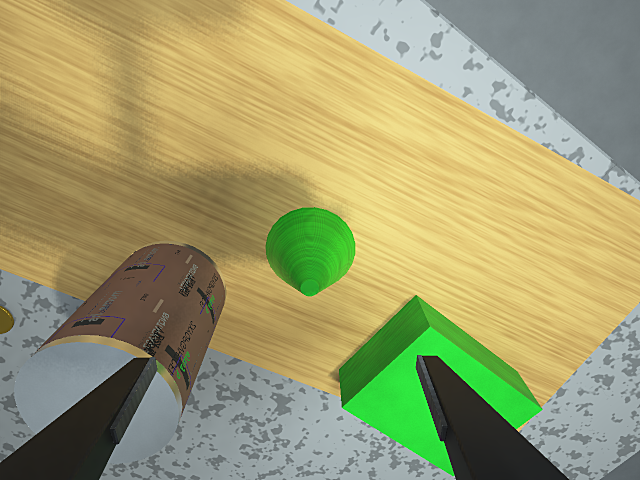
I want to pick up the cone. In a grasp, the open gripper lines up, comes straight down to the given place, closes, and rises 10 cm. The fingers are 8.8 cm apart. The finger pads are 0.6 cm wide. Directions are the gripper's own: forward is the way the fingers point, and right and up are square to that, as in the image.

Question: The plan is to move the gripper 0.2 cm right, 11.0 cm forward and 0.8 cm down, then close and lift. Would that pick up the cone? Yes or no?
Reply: No
